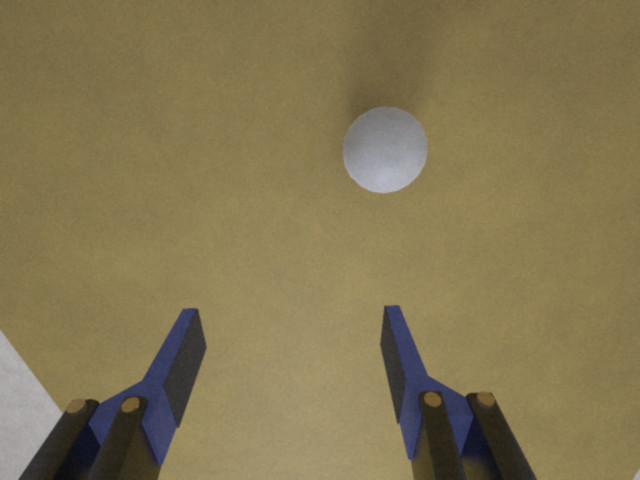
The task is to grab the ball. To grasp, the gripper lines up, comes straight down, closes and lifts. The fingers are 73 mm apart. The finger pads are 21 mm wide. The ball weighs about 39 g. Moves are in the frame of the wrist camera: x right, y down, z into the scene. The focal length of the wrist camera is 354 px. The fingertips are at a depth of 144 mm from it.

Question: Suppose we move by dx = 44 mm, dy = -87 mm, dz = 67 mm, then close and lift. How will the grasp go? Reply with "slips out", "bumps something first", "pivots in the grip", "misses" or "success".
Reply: success
